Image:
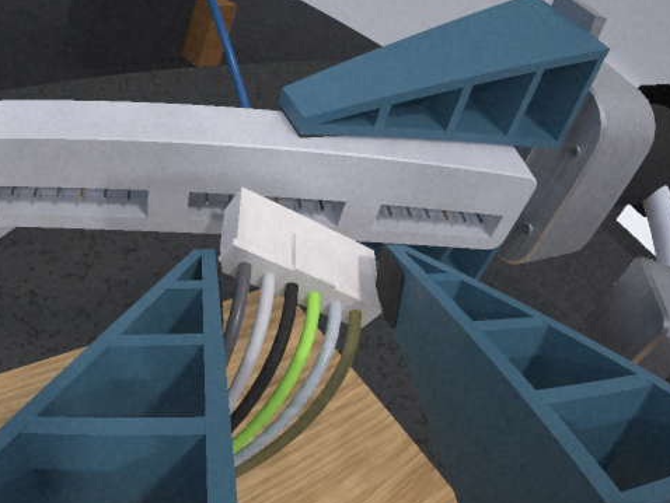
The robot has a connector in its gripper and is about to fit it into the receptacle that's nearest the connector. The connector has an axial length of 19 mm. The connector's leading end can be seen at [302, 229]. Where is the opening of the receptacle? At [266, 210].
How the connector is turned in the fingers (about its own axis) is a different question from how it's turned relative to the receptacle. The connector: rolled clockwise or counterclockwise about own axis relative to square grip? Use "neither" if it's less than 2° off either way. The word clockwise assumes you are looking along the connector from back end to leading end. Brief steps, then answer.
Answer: Across its leading end, its midline runs from [233, 197] to [363, 259]
Square in the fingers, that would run from [223, 223] to [379, 236]
So it's rolled about 27° clockwise
=> clockwise

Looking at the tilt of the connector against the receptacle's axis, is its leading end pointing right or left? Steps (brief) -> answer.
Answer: Leading end at [302, 229]
10 mm back along its center line: [302, 259]
If it were straight, that would be at [308, 259]
The difference has a component of 6.0 px left
At about 4.24 px/mm, that's 6.0 / 4.24 = 1.4 mm
Its back end leans asin(1.4 / 10) = 8° that way, so its leading end points right
=> right

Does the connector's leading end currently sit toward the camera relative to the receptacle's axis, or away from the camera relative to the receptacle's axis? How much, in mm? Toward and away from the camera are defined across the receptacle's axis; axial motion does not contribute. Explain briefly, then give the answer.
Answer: Leading end at [302, 229], receptacle at [266, 210]
Gap along the axis ≈ 6.1 mm
Pushed straight in, it lands at [298, 212]
Its miss has a component of 8.6 px away from the camera
Scale that way ≈ 2.85 px/mm
Offset = 8.6 / 2.85 = 3.0 mm
=> away, 3.0 mm

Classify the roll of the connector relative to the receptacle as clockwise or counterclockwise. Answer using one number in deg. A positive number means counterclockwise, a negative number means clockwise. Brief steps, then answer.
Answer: Across its leading end, its midline runs from [233, 197] to [363, 259]
Matched to the receptacle, that would run from [224, 217] to [376, 241]
So it's rolled about 21° clockwise
=> -21

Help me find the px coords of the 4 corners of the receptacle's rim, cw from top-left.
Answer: [189, 192], [346, 201], [336, 227], [186, 219]

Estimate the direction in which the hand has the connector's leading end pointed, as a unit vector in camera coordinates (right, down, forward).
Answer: [0.12, -0.76, 0.64]

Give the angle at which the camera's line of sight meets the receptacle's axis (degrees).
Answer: 43°

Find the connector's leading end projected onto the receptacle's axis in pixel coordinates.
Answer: [269, 227]
